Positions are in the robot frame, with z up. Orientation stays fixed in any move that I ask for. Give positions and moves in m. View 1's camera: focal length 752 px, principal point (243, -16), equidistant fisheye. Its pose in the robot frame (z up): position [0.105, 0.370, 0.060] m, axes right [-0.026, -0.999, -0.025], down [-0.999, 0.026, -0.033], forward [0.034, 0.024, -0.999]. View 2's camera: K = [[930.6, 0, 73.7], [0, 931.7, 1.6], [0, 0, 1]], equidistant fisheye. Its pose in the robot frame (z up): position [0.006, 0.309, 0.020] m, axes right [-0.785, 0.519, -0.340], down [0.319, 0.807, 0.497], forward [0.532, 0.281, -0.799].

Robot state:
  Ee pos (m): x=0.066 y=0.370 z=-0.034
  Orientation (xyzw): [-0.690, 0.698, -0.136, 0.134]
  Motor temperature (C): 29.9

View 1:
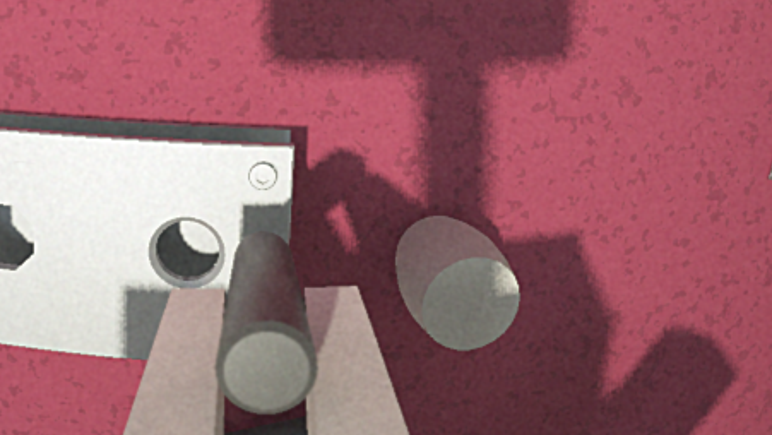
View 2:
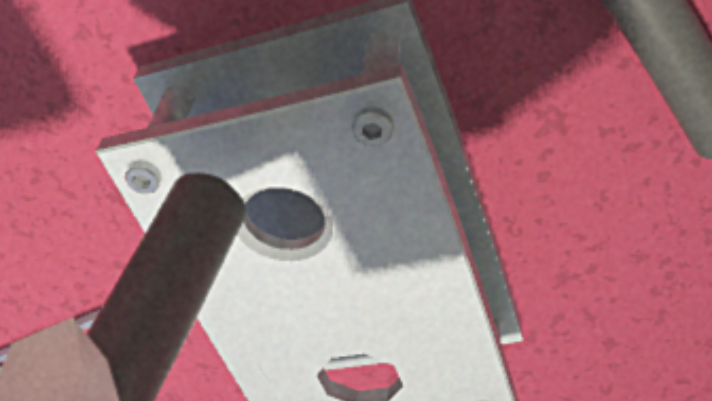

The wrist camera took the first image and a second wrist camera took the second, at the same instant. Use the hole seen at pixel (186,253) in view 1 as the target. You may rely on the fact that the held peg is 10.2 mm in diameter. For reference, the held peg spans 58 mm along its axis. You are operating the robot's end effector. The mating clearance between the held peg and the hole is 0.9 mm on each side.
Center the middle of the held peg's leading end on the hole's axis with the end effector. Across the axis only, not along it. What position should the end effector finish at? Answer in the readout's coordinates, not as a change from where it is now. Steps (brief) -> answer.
Now at x=0.066 y=0.370 z=-0.034
Move by x=-0.002 y=0.014 z=0.000
x: 0.066 - 0.002 = 0.064
y: 0.370 + 0.014 = 0.384
z: -0.034 + 0.000 = -0.034
Answer: x=0.064 y=0.384 z=-0.034
